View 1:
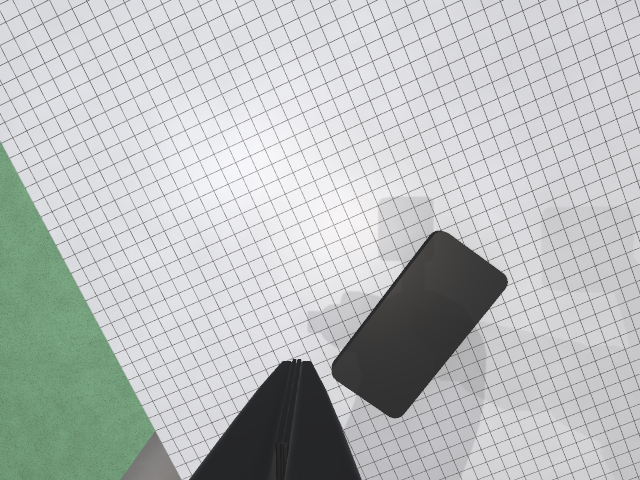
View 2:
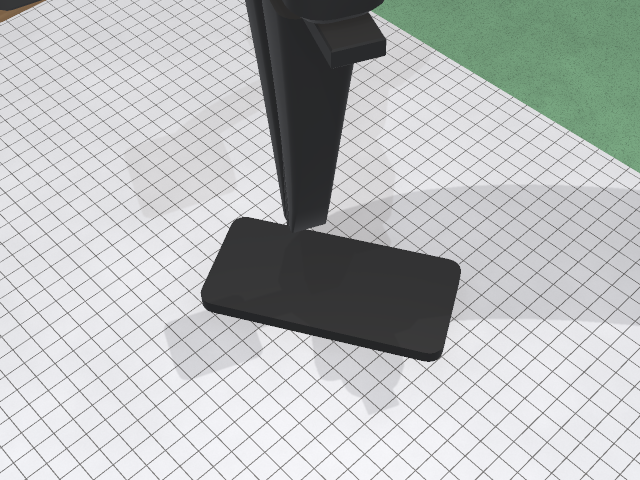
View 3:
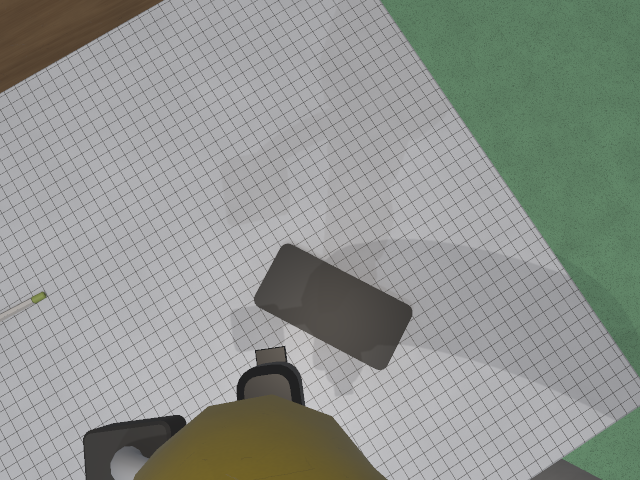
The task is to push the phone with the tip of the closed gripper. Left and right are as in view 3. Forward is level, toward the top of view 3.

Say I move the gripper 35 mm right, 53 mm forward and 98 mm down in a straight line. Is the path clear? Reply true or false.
true
